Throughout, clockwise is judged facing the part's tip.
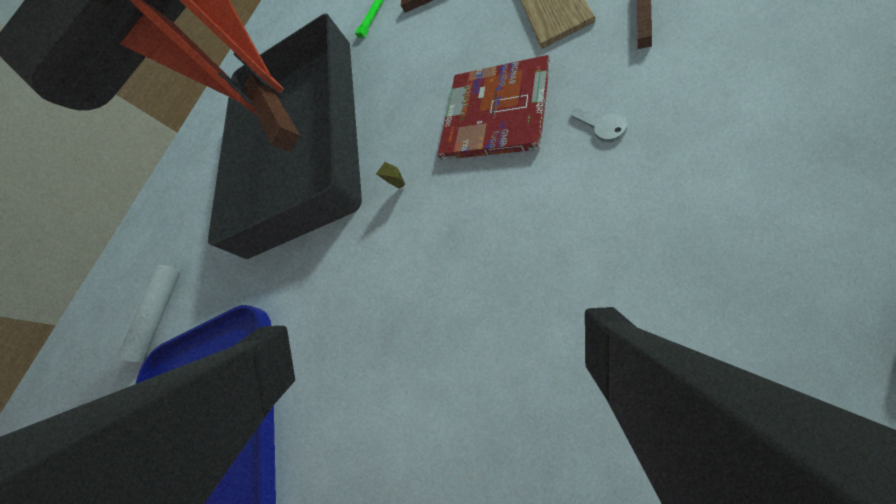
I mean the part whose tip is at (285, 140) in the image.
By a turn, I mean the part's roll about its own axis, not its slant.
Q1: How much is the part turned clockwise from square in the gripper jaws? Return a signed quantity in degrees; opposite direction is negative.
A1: -15
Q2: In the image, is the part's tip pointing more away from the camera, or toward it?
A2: toward
